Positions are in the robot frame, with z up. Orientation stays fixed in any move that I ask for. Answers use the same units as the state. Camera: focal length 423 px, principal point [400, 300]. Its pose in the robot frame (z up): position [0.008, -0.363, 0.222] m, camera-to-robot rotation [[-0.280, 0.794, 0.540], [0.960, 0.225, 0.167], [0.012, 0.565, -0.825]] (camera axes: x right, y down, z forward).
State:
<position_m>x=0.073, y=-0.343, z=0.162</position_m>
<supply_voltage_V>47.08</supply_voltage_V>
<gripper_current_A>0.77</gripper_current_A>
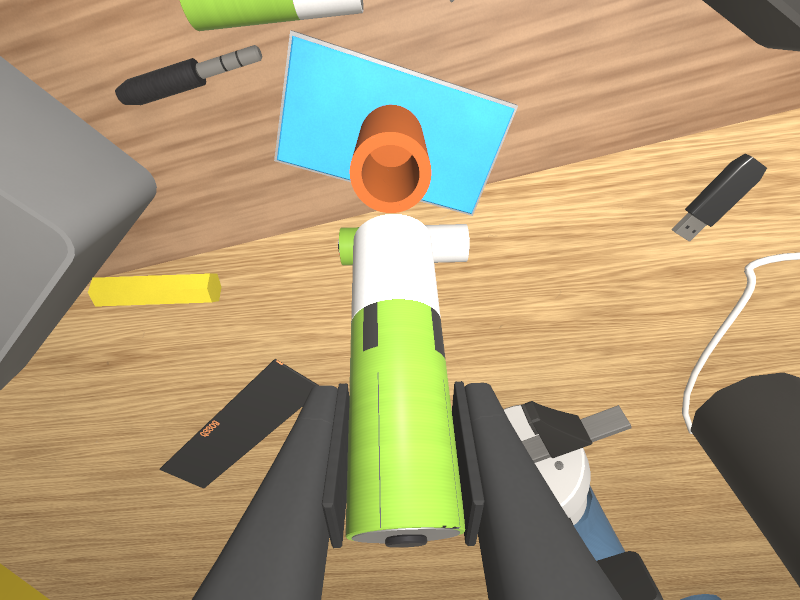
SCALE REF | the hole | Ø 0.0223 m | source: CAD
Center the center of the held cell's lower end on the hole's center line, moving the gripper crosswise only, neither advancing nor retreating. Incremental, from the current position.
x=0.001, y=-0.001, z=0.000
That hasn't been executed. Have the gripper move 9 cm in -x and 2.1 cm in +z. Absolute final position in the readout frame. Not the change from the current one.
x=-0.017, y=-0.343, z=0.183
